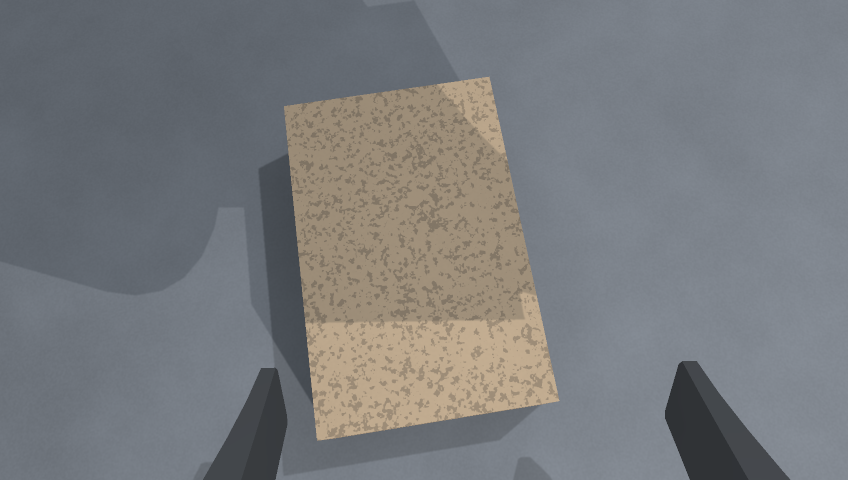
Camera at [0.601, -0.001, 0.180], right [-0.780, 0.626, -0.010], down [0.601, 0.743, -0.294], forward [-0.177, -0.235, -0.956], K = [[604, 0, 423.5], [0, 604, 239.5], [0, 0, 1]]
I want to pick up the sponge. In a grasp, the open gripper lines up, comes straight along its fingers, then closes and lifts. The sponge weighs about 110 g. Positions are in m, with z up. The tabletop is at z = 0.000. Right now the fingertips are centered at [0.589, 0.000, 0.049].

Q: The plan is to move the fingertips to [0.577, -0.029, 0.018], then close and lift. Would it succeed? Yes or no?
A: Yes

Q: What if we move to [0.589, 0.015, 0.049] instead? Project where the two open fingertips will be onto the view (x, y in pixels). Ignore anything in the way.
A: [323, 451] and [723, 445]
